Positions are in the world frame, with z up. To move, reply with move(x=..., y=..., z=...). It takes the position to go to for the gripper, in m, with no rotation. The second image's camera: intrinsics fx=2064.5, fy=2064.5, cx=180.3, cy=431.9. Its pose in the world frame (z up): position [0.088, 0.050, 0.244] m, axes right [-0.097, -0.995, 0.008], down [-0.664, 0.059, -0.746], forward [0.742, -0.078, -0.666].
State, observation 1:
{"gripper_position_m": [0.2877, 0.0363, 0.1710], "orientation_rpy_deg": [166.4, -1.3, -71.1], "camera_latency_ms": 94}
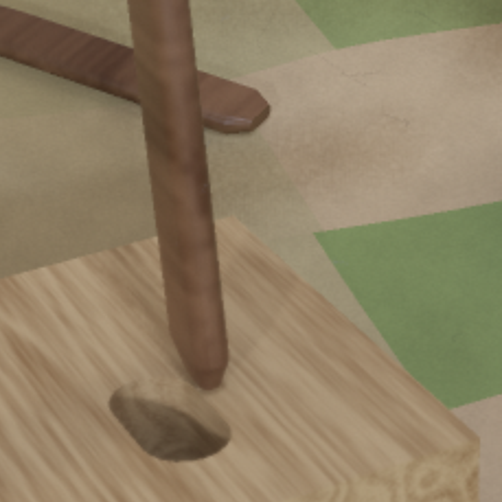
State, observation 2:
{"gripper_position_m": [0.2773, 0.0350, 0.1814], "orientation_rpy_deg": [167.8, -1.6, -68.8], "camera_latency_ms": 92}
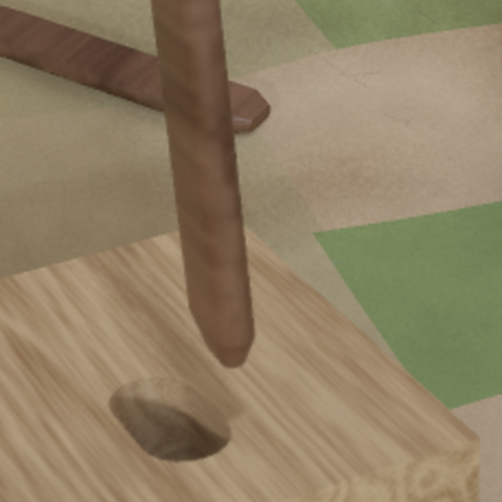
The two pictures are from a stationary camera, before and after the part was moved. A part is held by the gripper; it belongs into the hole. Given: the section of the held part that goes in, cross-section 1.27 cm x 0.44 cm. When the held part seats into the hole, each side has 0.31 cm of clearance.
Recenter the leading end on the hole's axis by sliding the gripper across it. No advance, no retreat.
move(x=0.2789, y=0.0417, z=0.1808)
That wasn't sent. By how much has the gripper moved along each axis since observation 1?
[-0.0104, -0.0013, 0.0104]
